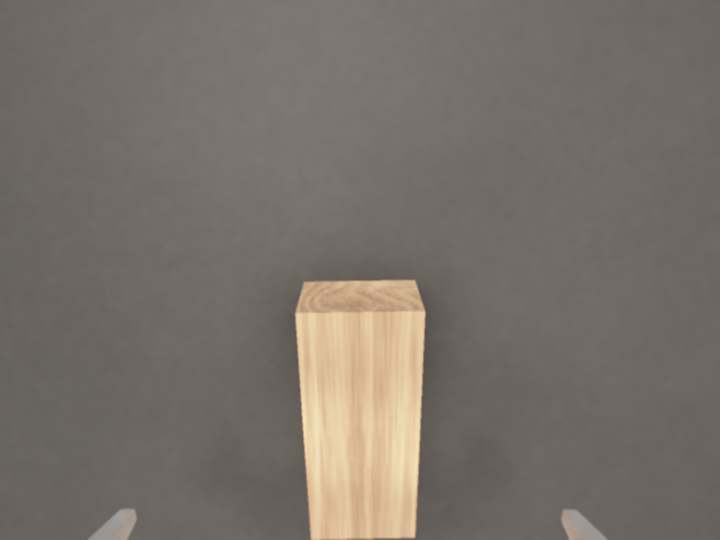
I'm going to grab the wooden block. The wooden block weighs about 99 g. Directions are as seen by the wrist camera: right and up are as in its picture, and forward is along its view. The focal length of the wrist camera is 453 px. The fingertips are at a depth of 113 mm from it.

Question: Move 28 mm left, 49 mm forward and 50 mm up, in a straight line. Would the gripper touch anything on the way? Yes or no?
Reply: No
